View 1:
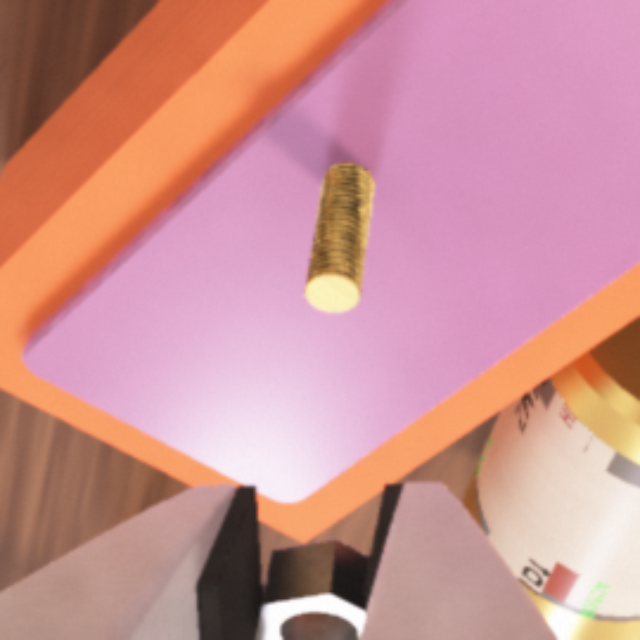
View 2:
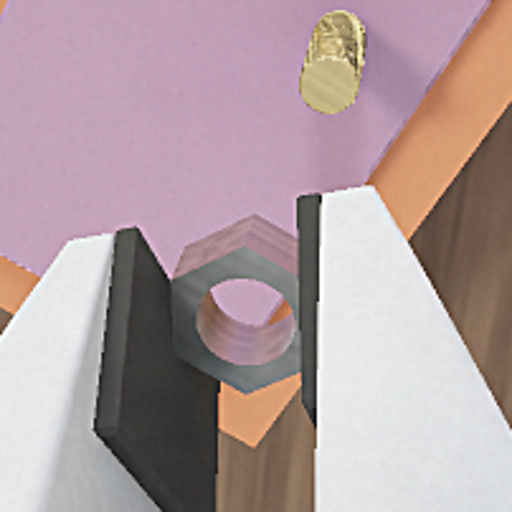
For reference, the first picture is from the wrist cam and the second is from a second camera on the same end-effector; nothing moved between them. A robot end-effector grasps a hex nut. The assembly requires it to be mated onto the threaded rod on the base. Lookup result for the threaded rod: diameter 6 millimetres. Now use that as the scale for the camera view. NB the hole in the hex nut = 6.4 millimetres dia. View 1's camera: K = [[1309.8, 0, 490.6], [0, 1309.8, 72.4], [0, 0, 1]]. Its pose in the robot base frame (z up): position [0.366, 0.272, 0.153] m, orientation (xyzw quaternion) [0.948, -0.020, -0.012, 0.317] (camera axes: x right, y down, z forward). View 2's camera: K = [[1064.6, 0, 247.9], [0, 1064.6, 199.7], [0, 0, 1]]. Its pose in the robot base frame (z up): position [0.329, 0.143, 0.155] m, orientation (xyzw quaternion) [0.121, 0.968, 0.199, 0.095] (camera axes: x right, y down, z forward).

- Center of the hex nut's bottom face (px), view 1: [326, 574]
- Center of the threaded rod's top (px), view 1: [332, 294]
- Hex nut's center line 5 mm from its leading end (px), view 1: [319, 631]
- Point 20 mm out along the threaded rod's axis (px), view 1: [309, 454]
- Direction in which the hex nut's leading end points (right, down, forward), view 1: [0.01, -0.60, 0.80]
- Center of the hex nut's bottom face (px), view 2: [255, 284]
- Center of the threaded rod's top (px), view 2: [328, 86]
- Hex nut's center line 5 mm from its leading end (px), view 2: [245, 322]
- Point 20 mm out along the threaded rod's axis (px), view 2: [311, 165]
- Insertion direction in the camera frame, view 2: [0.14, -0.41, 0.90]
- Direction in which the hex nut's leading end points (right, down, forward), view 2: [0.14, -0.41, 0.90]
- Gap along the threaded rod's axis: 34 mm
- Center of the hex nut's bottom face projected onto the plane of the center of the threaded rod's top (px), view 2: [301, 118]
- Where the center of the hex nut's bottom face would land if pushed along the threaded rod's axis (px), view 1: [362, 276]
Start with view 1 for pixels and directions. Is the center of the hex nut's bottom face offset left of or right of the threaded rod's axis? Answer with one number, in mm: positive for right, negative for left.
3
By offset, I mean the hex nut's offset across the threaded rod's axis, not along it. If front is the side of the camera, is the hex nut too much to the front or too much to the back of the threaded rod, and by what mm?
Too much to the front, 3 mm.
